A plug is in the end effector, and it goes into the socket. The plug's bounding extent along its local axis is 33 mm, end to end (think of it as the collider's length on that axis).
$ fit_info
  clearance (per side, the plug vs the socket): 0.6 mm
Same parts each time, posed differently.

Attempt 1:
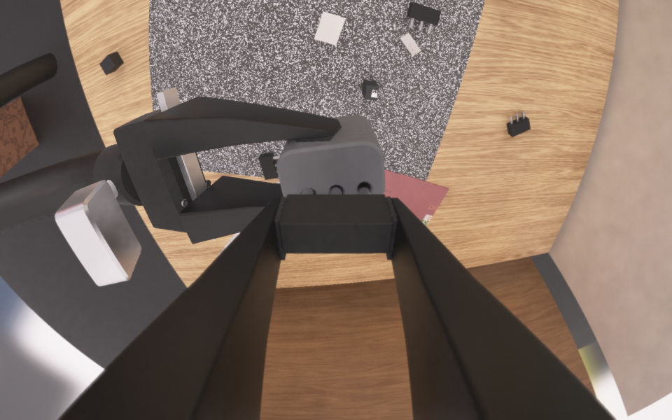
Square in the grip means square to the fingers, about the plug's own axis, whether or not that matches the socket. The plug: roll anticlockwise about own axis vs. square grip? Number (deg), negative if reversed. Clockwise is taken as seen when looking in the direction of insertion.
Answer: 0.0
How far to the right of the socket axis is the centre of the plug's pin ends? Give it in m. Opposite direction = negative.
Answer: -0.0002
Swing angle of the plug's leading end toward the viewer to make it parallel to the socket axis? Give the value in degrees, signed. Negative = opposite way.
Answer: 0.0
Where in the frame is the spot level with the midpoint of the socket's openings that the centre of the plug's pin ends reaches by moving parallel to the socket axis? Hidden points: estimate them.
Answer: (335, 191)

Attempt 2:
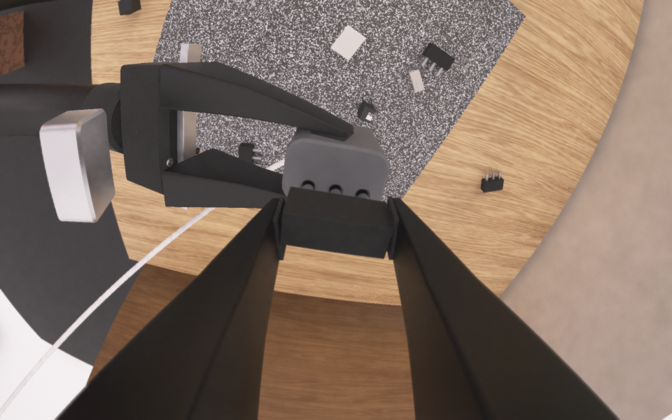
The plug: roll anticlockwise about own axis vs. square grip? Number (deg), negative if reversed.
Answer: -10.6
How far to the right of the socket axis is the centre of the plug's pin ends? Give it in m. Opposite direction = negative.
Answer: +0.0001
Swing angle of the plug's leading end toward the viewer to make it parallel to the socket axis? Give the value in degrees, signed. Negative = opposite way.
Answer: -0.5
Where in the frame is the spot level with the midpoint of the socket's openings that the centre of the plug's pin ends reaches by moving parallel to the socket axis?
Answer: (335, 191)

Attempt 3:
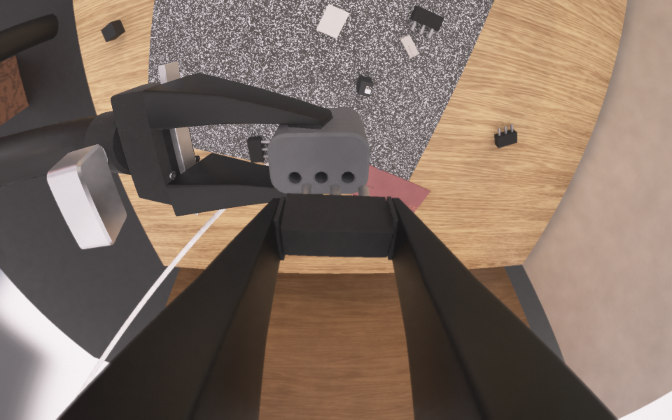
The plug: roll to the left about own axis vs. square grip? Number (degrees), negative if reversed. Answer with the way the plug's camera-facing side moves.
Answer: -3.5
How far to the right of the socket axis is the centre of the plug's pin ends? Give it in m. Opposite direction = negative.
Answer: +0.0061
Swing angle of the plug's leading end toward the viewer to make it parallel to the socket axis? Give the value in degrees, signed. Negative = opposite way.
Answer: -5.7
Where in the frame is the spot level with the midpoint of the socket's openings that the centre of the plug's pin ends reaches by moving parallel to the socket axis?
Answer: (335, 178)

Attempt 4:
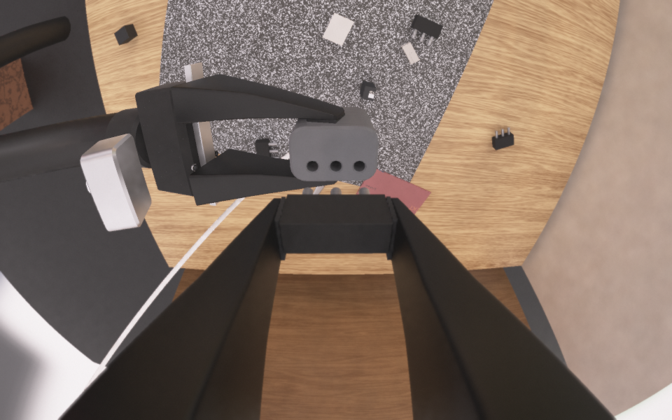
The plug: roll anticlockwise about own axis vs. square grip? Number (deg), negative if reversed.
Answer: 0.0
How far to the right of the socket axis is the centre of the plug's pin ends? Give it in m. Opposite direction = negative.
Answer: 0.0000
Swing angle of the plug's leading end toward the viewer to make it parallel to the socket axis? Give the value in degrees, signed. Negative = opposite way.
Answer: 0.0
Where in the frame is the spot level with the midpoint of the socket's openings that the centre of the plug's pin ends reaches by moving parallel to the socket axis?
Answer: (335, 166)

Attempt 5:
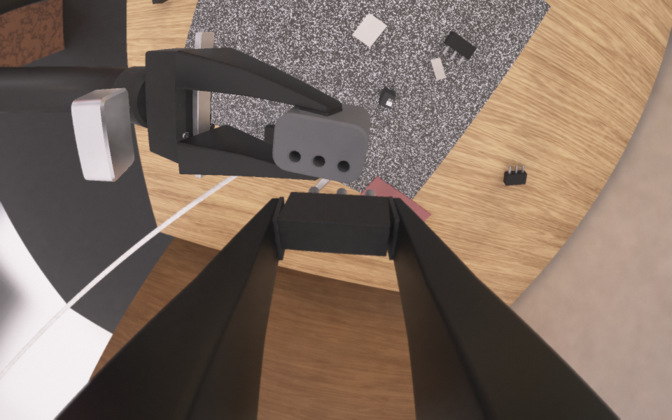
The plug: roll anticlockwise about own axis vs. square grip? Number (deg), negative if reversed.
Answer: -0.1
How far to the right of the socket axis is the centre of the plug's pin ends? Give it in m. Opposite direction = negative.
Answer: +0.0145
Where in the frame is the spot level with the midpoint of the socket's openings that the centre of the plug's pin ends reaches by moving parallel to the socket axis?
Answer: (345, 176)

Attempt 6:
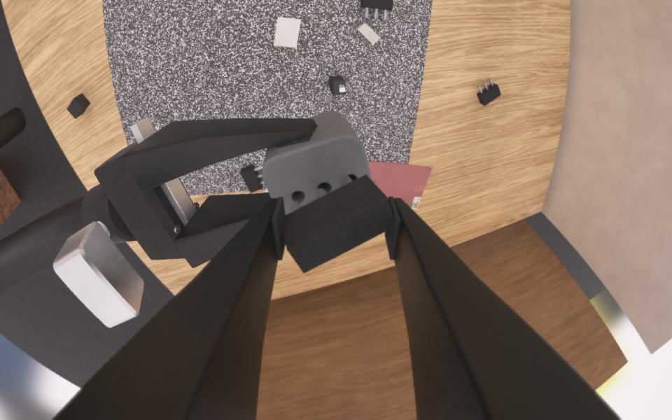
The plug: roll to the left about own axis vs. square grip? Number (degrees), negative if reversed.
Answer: +21.4
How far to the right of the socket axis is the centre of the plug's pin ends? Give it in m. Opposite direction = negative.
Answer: -0.0020
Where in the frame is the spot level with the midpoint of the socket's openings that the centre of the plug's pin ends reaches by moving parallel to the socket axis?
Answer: (320, 190)

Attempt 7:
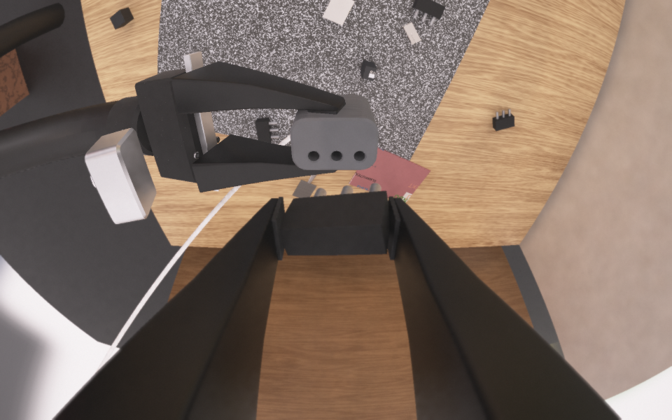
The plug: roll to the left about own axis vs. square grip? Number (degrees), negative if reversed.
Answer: +13.8
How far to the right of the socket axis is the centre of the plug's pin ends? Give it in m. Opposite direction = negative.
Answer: +0.0047
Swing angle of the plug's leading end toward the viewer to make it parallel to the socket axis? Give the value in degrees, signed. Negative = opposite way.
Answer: +1.4
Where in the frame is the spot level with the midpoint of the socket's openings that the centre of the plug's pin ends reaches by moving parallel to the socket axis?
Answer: (345, 154)
